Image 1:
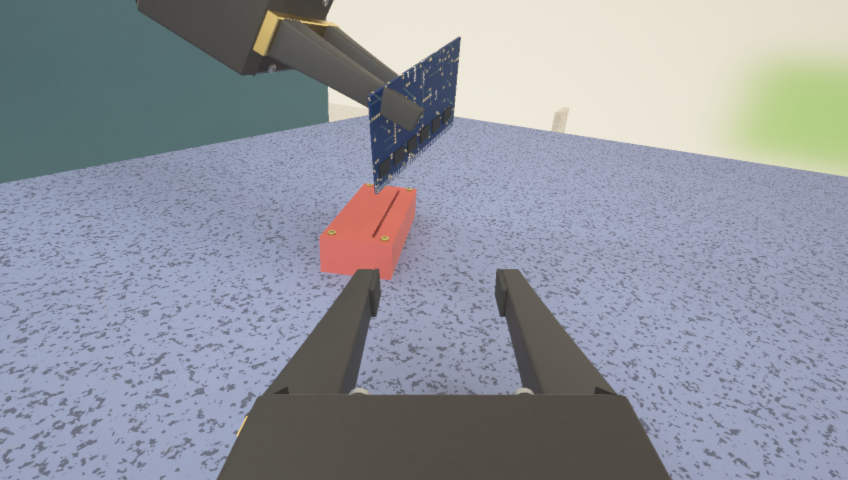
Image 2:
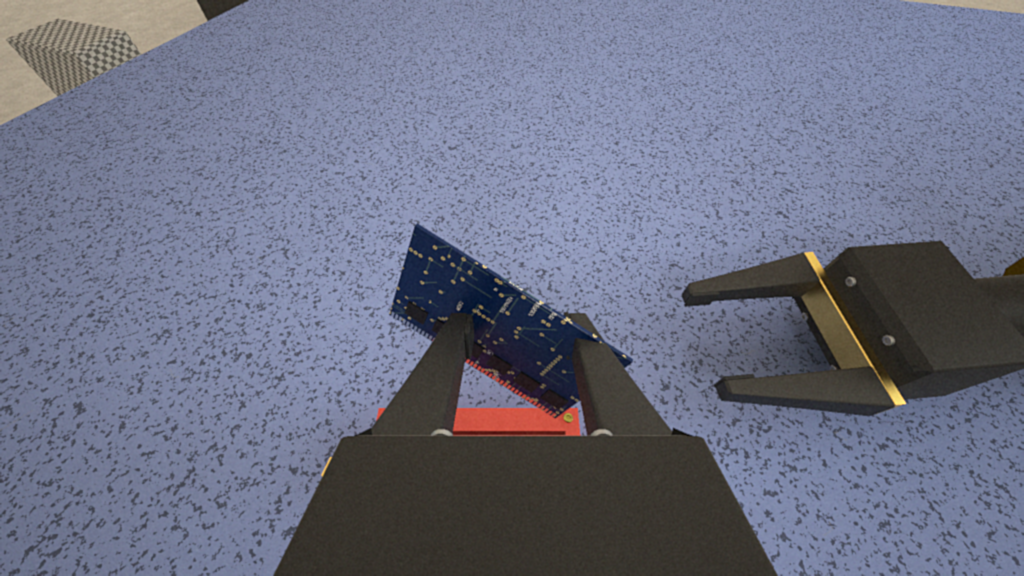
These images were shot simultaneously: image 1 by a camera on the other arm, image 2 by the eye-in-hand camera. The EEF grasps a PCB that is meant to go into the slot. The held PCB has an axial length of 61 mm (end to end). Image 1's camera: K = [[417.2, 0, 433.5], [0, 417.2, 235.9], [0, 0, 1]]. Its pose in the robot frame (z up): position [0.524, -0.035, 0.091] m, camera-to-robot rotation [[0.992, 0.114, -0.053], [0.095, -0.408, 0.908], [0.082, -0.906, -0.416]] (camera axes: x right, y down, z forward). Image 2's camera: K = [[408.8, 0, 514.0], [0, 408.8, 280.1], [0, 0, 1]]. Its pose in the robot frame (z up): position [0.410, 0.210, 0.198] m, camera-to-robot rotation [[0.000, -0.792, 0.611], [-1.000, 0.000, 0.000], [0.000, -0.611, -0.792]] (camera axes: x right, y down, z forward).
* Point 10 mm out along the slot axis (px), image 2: (475, 426)
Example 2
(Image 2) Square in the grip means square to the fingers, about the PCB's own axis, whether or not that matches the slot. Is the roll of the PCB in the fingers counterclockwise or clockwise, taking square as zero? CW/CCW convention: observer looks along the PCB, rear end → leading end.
Clockwise
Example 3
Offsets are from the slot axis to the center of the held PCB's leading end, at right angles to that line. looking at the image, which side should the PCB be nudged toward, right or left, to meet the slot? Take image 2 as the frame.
left
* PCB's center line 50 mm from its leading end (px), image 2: (513, 309)
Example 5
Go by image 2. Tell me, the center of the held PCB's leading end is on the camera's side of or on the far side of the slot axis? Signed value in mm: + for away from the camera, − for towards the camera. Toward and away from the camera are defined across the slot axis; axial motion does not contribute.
17.4
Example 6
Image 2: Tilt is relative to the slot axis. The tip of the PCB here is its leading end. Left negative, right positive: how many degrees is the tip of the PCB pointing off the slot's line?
-21°
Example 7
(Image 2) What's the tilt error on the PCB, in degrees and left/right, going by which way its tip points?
21° left
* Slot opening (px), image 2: (476, 432)
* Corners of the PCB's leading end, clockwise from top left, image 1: (376, 191), (449, 126), (451, 127), (379, 192)
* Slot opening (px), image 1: (387, 210)
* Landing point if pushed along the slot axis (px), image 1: (413, 213)
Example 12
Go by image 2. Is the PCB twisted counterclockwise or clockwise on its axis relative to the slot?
Clockwise
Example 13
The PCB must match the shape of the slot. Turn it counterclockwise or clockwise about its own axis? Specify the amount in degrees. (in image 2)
Counterclockwise, 24 deg
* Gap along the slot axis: 39.4 mm
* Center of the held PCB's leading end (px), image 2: (473, 365)
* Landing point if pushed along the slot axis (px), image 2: (478, 398)
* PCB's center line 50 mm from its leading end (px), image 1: (419, 82)
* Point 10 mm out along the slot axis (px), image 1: (388, 196)
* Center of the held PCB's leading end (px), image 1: (417, 156)
